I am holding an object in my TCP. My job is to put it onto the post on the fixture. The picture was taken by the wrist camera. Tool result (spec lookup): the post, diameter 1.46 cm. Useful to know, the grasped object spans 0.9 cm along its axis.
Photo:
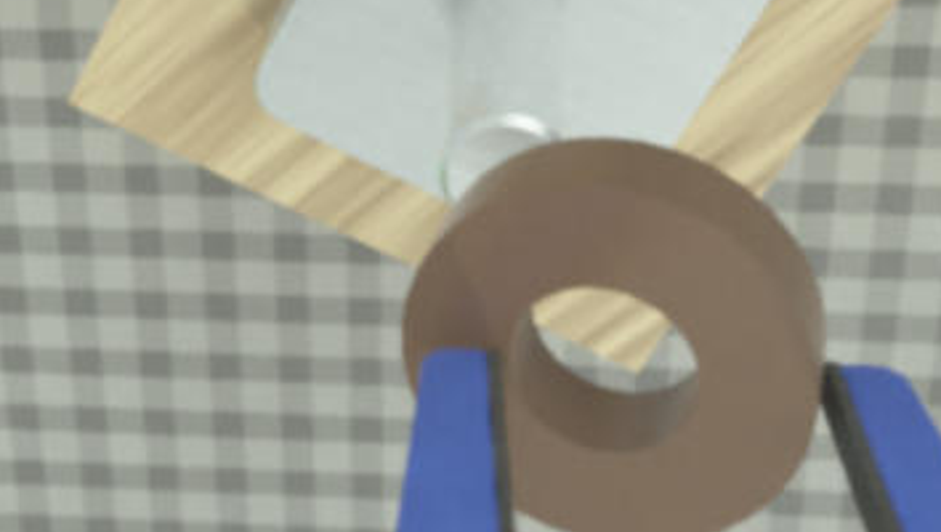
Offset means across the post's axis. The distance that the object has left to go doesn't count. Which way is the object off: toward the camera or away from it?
Toward the camera, 1.1 mm.

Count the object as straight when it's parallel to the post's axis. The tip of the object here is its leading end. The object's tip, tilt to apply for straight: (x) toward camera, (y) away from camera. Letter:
x

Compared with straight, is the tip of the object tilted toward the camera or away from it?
The tip is tilted 2° away from the camera.

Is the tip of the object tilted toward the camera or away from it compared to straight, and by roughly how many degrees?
Away from the camera, 2°

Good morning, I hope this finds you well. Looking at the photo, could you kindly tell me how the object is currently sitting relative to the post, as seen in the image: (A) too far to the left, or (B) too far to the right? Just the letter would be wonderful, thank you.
B

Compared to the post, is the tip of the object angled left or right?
Right.
